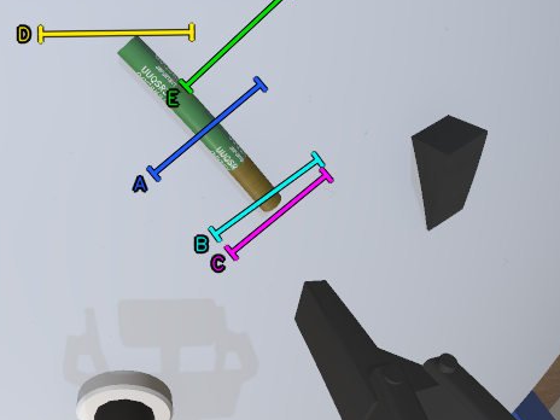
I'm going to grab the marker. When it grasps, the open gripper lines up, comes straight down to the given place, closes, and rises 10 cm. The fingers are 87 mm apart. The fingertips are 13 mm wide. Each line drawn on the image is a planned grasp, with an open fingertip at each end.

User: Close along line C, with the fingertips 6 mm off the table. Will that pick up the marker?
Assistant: No.
